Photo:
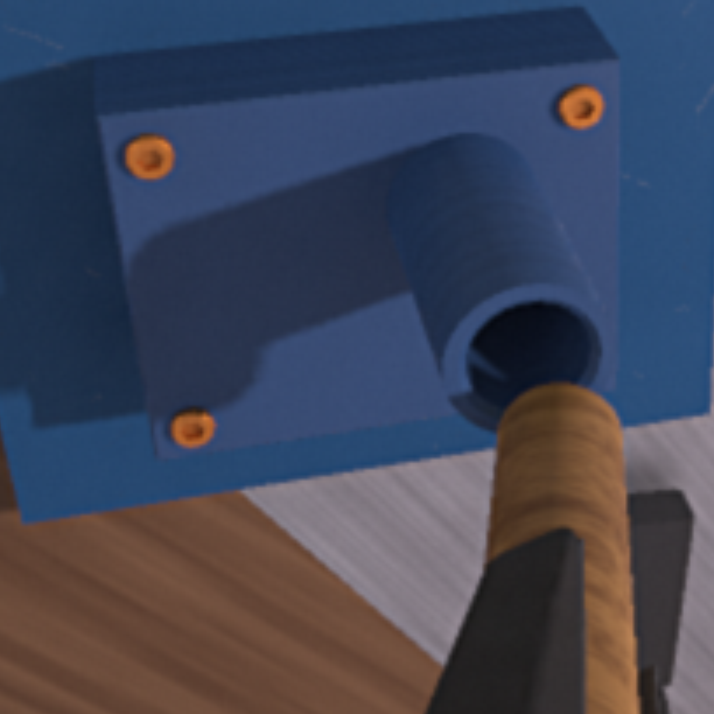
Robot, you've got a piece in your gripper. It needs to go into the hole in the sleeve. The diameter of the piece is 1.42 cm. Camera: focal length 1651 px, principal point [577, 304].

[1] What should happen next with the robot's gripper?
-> Tilt the piece's tail end 10° right and 15° away from the camera, pivoting on its tip. Shift the piece 10 mm toward the camera. Then guide it straight in.
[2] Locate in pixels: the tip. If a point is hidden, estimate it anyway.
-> [560, 437]
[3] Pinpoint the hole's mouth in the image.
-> [530, 361]
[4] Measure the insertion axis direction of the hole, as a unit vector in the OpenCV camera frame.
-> [-0.25, -0.51, 0.82]
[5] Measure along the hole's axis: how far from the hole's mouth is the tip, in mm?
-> 2 mm
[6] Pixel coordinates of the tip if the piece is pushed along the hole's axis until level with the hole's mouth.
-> [555, 427]
